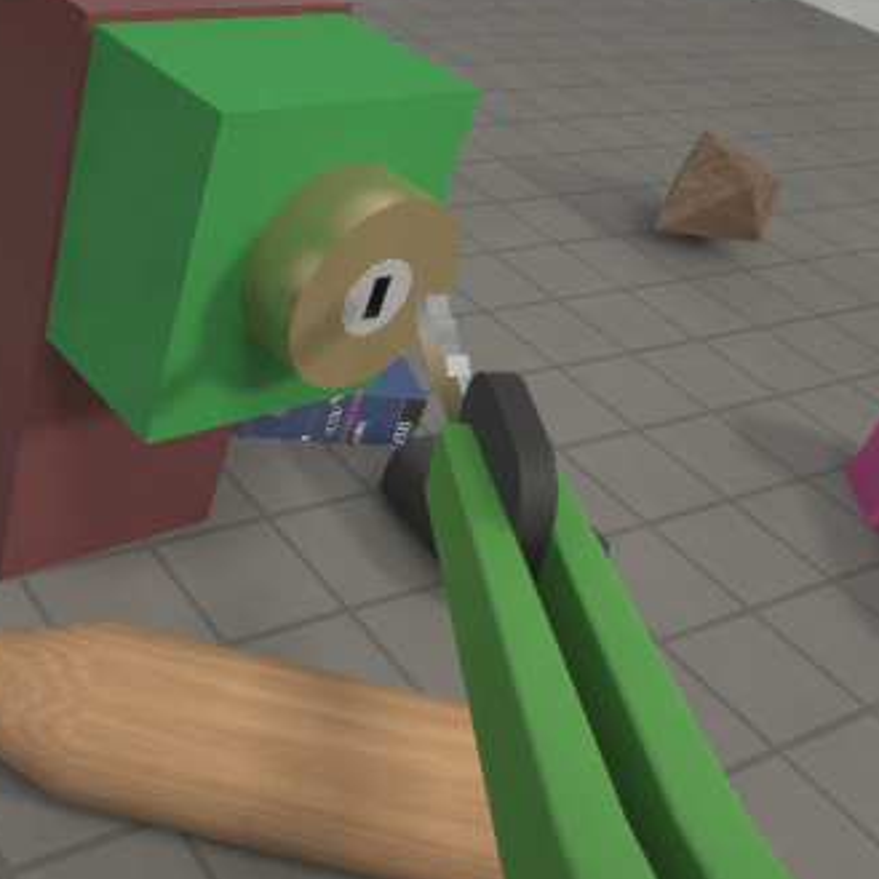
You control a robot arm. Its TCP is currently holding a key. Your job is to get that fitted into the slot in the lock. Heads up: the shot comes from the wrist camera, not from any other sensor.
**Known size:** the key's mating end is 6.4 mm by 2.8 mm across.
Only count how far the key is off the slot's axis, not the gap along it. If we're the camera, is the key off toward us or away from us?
toward us
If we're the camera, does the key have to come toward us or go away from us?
away from us
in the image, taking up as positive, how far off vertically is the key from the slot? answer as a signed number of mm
+4 mm
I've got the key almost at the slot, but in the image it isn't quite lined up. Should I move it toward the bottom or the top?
bottom
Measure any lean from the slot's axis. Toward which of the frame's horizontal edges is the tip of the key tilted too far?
Toward the top edge
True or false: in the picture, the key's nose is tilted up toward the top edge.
True
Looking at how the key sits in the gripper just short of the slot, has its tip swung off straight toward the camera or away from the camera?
Its tip has swung 24° away from the camera.
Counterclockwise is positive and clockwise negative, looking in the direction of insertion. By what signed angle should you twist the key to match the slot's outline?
-10°
